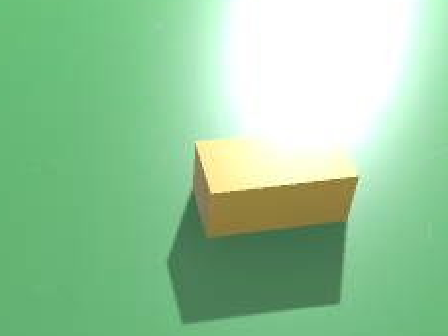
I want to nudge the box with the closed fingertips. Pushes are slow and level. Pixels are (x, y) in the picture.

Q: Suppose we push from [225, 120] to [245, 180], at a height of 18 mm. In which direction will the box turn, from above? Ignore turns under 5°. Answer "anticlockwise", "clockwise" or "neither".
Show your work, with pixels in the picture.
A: In the picture, it goes mostly down.
The center of mass is at [271, 181]. Projected to the push's height, it's at [273, 173].
The push's line passes left of the center of mass.
Pushing down, left of the center of mass, turns it counterclockwise.
Answer: anticlockwise
